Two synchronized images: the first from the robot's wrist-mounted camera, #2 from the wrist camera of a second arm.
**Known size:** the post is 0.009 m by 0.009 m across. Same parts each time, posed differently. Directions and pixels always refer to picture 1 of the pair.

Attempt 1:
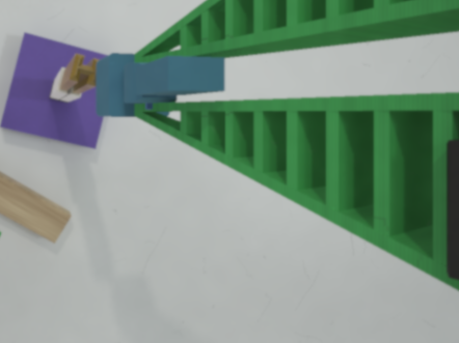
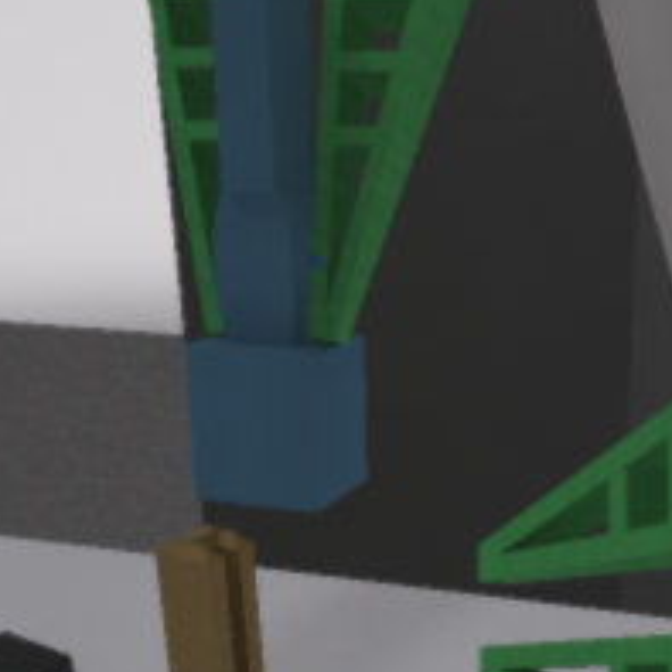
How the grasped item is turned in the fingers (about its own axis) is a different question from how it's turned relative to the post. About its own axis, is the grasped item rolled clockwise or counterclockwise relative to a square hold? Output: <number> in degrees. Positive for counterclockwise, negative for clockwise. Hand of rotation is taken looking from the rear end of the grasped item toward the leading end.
0
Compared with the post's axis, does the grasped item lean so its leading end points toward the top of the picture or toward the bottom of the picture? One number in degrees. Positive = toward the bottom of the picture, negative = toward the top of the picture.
0
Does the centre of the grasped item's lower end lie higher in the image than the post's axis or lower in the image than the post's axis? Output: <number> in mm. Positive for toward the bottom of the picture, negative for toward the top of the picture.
6.3
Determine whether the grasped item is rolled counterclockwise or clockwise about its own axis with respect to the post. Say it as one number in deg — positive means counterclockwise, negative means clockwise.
14

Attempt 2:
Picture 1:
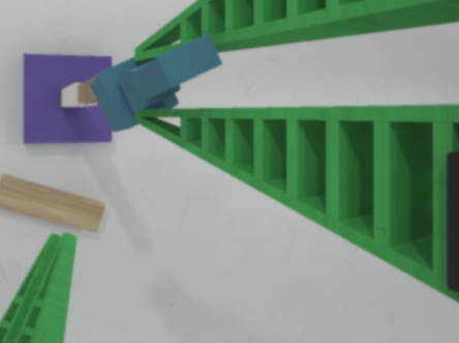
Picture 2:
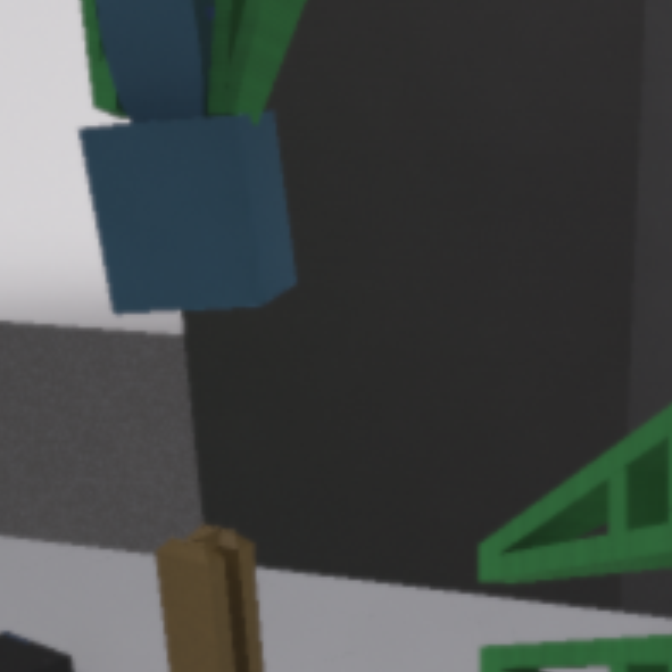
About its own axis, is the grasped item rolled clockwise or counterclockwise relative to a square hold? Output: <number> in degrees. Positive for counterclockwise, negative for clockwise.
25
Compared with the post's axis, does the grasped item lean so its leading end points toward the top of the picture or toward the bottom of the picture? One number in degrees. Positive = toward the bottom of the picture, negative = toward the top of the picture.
5
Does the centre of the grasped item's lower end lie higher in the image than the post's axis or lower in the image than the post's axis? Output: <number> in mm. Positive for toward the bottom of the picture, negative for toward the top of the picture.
4.5
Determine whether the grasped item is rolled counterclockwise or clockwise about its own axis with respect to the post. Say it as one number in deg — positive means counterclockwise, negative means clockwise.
25

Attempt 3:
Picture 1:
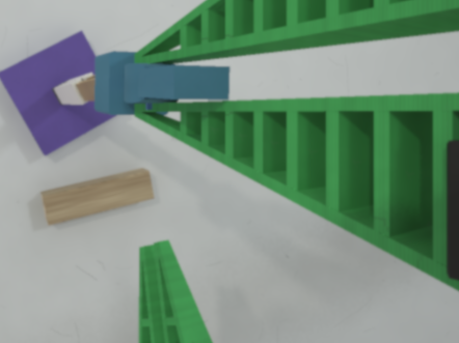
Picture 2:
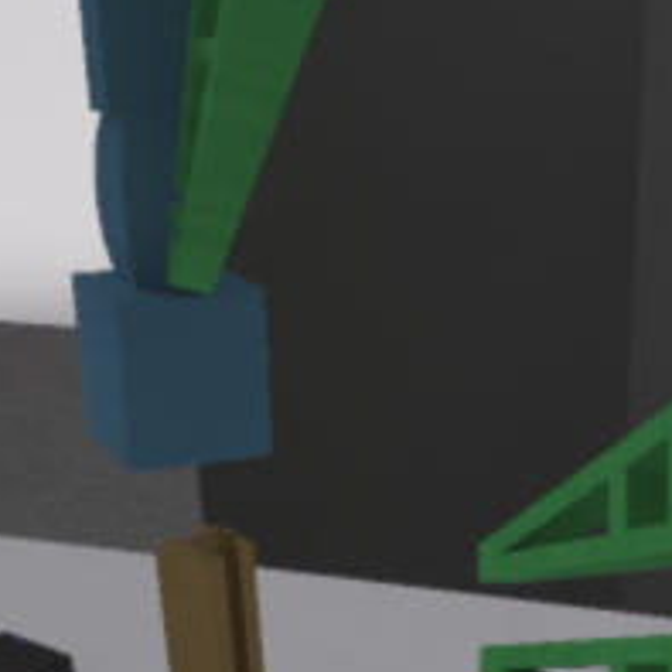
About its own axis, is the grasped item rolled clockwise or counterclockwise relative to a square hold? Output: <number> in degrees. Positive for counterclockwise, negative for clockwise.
0
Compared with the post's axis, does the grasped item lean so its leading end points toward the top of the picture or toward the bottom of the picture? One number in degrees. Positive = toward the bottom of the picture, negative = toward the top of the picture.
-2
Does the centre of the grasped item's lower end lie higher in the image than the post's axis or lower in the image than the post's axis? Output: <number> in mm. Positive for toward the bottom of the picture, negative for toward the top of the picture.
0.9
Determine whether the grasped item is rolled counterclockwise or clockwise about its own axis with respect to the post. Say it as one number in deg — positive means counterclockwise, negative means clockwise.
-29
